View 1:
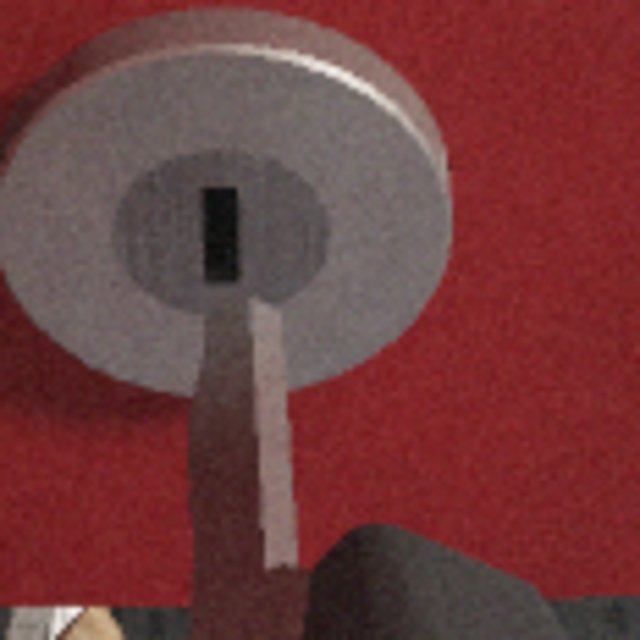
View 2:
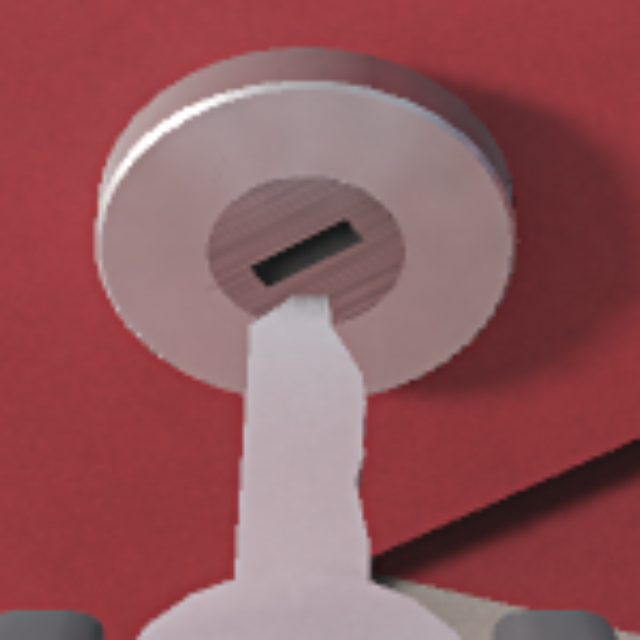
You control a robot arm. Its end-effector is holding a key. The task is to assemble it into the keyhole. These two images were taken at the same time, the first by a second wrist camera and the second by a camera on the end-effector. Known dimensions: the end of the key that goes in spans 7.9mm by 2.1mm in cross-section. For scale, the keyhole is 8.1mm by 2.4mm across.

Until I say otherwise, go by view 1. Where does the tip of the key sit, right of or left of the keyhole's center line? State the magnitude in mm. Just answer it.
0.6 mm right
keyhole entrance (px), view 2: (306, 253)

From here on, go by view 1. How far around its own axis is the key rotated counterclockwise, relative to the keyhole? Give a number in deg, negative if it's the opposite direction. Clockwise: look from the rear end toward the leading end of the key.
-33
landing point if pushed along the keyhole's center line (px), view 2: (310, 244)
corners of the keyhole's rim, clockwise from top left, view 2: (248, 266), (345, 218), (364, 239), (267, 287)
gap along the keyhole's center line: 6.6 mm
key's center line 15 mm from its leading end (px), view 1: (237, 486)
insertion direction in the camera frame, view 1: [-0.01, -0.55, 0.84]
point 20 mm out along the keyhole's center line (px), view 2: (305, 465)
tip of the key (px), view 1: (229, 313)

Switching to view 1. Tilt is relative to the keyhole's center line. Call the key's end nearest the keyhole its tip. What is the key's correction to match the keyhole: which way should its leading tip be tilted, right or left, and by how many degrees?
Right, 2 degrees
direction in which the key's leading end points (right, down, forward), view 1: [-0.05, -0.55, 0.84]
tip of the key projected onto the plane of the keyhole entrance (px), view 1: (229, 244)
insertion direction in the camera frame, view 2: [0.00, -0.54, 0.84]
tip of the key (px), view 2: (310, 308)
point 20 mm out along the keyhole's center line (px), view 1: (218, 458)
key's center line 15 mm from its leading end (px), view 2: (306, 468)
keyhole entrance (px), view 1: (221, 235)

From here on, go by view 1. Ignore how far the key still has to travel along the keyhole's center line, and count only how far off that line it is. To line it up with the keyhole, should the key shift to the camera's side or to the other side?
the camera's side

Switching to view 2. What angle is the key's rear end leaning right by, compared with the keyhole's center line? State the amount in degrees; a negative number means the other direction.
-1
